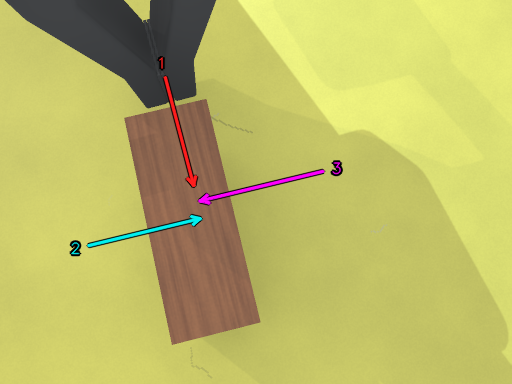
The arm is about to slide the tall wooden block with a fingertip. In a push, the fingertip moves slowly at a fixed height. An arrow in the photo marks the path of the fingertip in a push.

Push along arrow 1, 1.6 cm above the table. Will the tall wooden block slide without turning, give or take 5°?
Yes.
